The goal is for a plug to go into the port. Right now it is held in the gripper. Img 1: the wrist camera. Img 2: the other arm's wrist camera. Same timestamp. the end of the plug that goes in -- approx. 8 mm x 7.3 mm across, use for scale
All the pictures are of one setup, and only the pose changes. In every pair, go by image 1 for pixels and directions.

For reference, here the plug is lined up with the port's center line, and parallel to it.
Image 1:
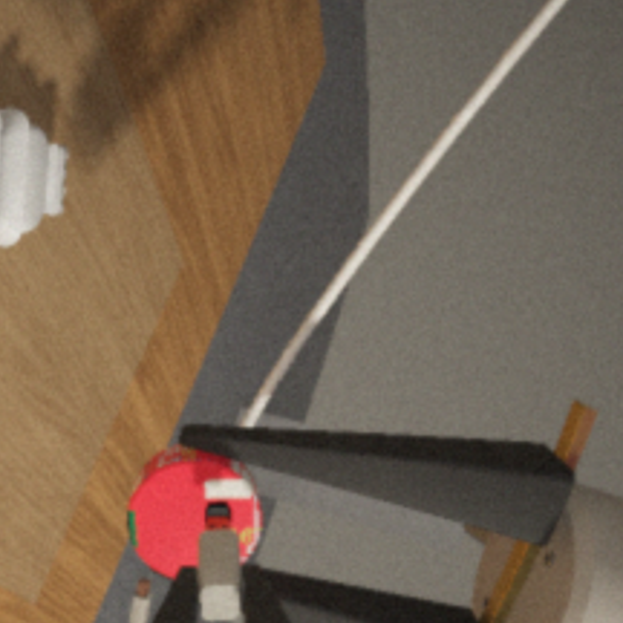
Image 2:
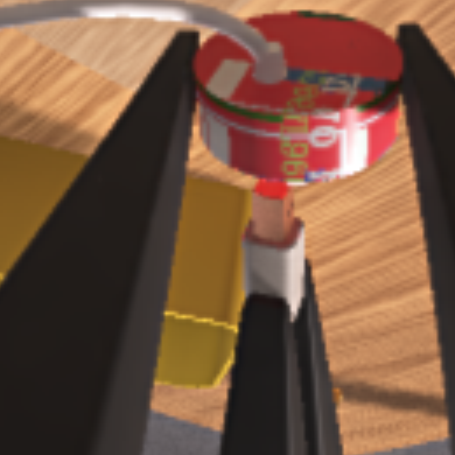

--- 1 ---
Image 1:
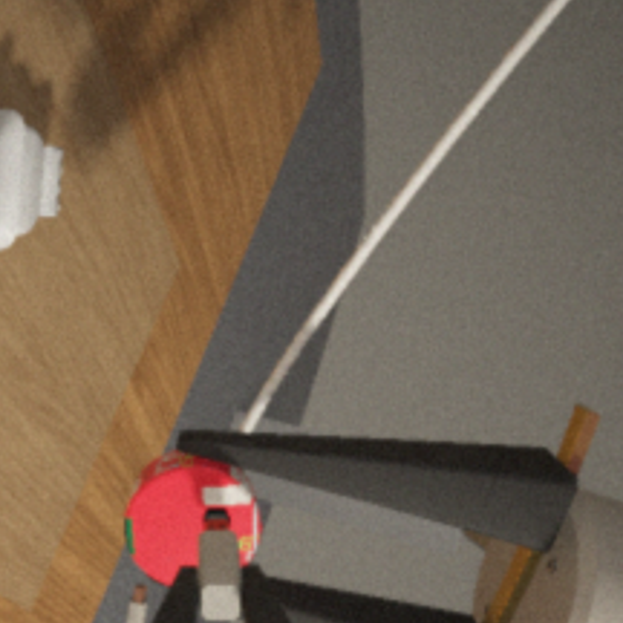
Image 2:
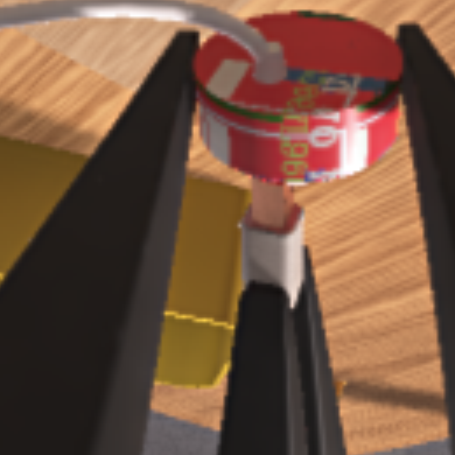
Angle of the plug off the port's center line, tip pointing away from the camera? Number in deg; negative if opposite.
0

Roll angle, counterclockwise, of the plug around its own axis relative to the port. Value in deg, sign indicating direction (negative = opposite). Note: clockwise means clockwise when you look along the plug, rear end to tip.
0

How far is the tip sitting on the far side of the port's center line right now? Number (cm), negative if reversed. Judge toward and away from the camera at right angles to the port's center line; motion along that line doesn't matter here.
-0.01

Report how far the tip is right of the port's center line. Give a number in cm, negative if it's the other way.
0.00
